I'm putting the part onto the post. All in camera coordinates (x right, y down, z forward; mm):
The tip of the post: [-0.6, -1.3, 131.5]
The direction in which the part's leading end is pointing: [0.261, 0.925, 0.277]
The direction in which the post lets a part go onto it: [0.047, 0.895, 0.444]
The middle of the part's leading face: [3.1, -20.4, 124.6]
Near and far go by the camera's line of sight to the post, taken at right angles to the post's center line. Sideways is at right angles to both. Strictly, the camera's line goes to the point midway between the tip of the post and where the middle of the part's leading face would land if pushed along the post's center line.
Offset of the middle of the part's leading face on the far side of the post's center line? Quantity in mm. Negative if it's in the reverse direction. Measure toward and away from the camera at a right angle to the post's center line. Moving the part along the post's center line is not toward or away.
2
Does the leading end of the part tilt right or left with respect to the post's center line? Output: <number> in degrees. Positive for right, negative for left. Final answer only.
12
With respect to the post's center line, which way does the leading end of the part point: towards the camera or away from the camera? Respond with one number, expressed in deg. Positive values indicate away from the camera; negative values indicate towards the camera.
-10
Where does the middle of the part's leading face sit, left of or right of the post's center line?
right
